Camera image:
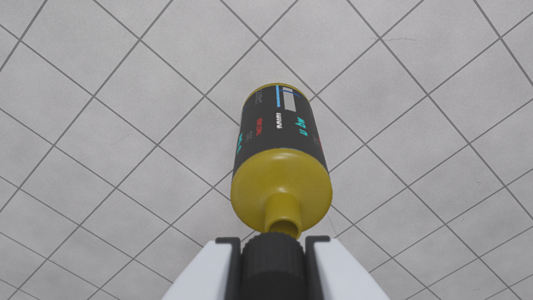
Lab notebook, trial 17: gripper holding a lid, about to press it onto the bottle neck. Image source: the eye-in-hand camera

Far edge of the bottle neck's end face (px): (283, 245)

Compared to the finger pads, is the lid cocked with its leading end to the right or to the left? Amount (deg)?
0°
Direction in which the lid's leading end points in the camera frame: [0.00, -0.49, 0.87]
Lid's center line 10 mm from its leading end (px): (273, 283)
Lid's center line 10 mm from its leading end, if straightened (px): (273, 283)
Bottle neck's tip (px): (283, 231)
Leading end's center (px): (272, 255)
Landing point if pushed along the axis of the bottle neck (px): (272, 233)

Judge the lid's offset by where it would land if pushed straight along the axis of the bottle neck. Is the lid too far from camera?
Yes

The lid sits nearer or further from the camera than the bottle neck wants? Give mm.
Further, 0.6 mm.
